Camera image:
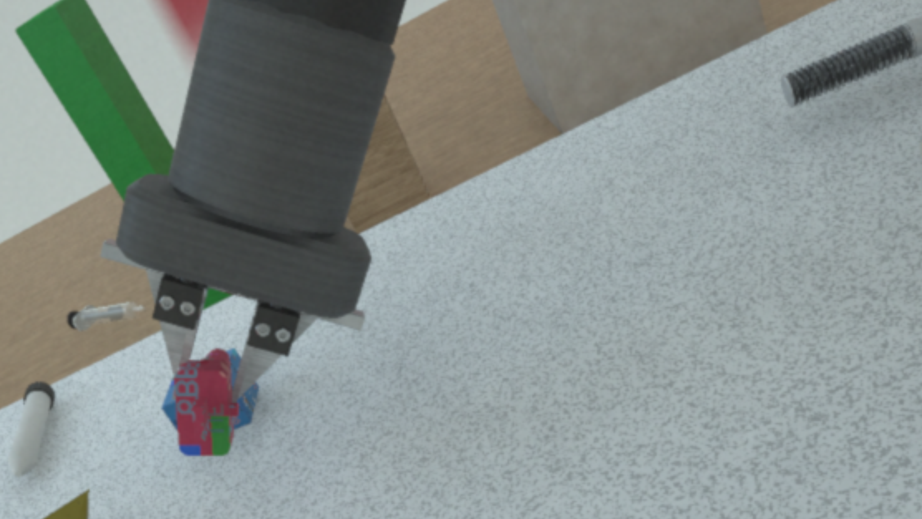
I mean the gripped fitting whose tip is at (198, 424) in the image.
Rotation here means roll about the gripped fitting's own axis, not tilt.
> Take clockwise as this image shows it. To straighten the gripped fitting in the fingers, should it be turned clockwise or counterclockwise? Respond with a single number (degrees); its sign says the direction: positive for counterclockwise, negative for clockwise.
-17
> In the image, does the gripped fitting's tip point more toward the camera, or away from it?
toward
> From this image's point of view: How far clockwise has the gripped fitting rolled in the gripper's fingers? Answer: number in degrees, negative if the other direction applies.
-17
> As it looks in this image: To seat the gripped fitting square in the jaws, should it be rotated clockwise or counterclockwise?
clockwise
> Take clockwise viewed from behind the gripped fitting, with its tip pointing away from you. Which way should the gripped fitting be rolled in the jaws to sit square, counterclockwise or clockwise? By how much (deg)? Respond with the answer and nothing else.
counterclockwise, 17°
